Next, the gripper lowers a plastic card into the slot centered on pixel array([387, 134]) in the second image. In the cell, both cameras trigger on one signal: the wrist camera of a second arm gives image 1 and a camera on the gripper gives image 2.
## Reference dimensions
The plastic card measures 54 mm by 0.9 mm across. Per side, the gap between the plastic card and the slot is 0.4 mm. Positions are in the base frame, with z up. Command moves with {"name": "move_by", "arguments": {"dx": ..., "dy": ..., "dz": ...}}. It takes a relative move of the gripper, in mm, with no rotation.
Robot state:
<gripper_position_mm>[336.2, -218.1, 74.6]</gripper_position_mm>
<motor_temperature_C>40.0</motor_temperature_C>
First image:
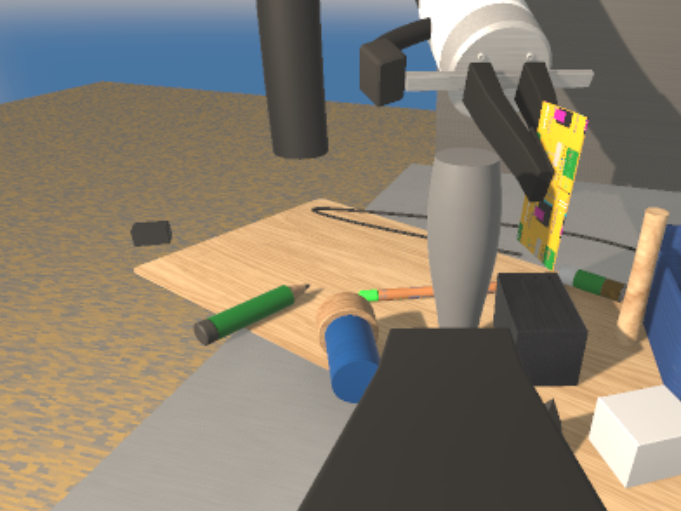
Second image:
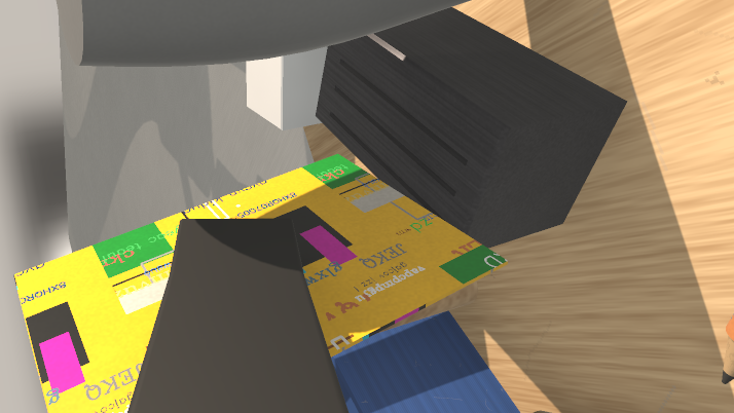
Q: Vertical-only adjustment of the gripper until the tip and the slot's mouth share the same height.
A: {"name": "move_by", "arguments": {"dx": 0.0, "dy": 0.0, "dz": -15.1}}

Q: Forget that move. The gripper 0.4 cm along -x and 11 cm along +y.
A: {"name": "move_by", "arguments": {"dx": -4.0, "dy": 110.0, "dz": 0.0}}

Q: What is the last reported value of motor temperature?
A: 40.0 C
